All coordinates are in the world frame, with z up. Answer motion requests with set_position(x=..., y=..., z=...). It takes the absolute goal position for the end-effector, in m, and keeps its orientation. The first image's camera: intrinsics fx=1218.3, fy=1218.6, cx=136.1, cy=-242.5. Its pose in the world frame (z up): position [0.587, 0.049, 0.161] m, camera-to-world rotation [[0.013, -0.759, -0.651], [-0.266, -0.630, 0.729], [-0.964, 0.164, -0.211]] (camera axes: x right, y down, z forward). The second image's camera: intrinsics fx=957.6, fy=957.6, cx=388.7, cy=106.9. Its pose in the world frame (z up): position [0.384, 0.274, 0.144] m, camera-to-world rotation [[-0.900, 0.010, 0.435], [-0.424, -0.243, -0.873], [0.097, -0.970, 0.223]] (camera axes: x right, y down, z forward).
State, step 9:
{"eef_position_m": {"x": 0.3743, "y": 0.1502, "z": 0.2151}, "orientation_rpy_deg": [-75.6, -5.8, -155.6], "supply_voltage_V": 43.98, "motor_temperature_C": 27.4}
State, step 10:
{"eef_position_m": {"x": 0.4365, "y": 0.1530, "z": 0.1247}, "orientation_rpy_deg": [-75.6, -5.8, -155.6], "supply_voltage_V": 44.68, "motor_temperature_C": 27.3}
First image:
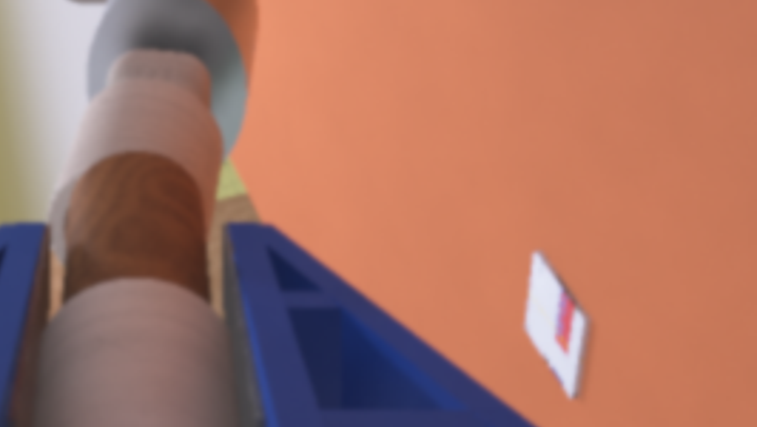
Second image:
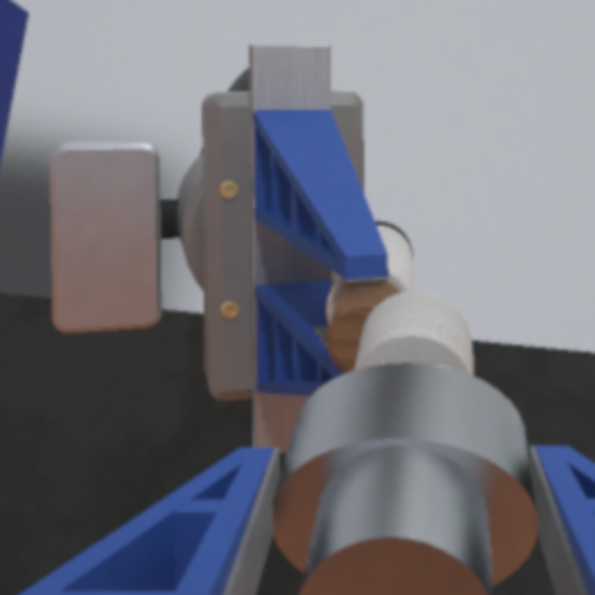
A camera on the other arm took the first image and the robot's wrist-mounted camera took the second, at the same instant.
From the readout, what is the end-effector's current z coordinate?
0.1247 m
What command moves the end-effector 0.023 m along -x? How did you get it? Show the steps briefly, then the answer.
Now at {"x": 0.4365, "y": 0.1530, "z": 0.1247}
Move by {"x": -0.0230, "y": 0.0000, "z": 0.0000}
x: 0.4365 - 0.0230 = 0.4135
y: 0.1530 + 0.0000 = 0.1530
z: 0.1247 + 0.0000 = 0.1247
Final answer: set_position(x=0.4135, y=0.1530, z=0.1247)
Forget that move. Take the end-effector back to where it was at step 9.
set_position(x=0.3743, y=0.1502, z=0.2151)
